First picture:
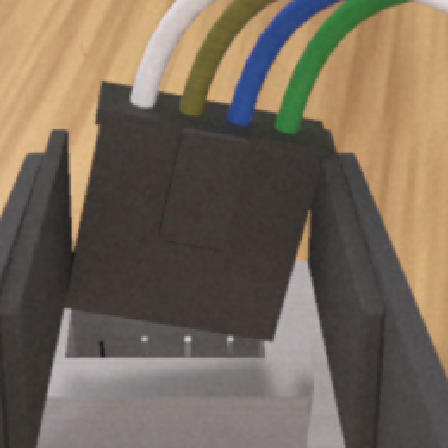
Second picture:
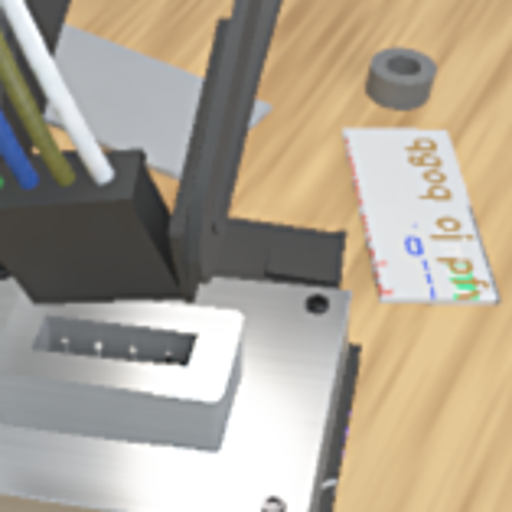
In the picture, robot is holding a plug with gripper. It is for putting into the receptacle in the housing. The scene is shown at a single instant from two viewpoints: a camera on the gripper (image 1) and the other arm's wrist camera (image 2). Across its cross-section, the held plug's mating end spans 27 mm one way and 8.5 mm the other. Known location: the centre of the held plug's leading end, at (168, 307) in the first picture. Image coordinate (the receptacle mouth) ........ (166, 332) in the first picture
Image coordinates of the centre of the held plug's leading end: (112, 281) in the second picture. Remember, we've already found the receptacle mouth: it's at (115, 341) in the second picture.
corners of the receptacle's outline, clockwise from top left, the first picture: (70, 307), (262, 307), (265, 358), (65, 358)
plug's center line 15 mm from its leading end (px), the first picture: (192, 207)
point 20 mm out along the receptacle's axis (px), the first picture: (163, 231)
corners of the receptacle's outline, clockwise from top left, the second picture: (45, 315), (200, 332), (189, 368), (31, 349)
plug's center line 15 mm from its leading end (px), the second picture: (79, 230)
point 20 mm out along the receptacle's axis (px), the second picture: (105, 249)
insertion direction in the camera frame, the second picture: [0.14, 0.71, 0.69]
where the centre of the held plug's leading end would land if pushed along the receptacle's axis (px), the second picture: (117, 325)
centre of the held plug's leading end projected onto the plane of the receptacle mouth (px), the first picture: (169, 355)

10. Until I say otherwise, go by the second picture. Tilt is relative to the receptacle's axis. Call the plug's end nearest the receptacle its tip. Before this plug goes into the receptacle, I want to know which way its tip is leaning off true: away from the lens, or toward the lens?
Away from the lens

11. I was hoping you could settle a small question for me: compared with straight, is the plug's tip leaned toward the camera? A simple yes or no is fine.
No

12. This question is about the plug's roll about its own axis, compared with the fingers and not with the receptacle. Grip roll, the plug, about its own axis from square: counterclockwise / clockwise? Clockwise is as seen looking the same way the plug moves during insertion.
counterclockwise

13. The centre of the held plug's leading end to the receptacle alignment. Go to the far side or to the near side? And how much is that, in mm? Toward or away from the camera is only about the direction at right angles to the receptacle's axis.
4 mm to the near side

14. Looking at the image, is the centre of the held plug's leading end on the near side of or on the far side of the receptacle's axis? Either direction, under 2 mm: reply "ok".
far side

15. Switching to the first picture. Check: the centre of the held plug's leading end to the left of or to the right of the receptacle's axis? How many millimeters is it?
0 mm
